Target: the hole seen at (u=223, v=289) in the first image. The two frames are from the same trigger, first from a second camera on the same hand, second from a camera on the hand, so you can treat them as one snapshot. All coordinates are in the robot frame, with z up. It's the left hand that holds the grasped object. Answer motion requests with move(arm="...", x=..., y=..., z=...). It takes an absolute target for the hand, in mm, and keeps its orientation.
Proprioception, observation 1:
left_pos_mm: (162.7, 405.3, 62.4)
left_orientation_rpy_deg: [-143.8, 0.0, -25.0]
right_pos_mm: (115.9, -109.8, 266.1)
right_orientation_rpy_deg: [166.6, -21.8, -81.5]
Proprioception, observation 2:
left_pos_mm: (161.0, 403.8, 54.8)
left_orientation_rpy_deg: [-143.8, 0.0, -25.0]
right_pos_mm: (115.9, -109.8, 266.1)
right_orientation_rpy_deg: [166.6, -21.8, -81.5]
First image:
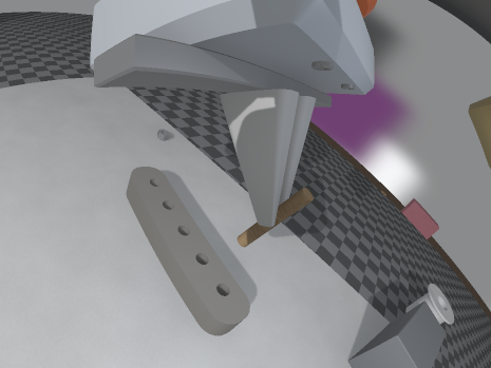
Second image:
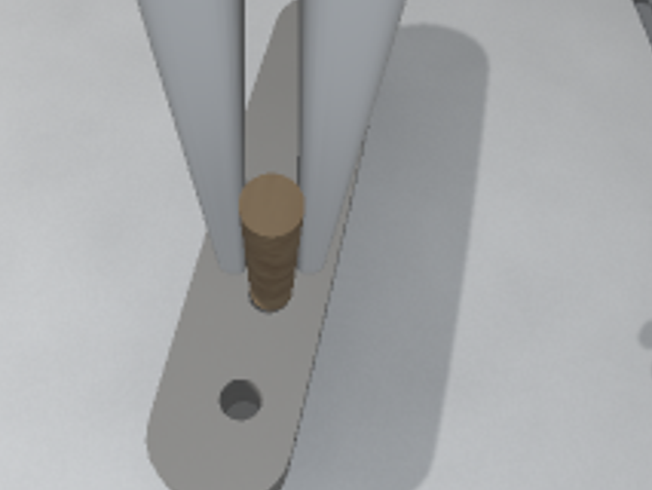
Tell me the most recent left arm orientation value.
[-143.8, 0.0, -25.0]

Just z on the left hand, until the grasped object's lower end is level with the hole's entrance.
move(arm="left", x=161.0, y=403.8, z=30.2)

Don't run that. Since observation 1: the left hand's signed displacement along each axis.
(-1.7, -1.5, -7.6)
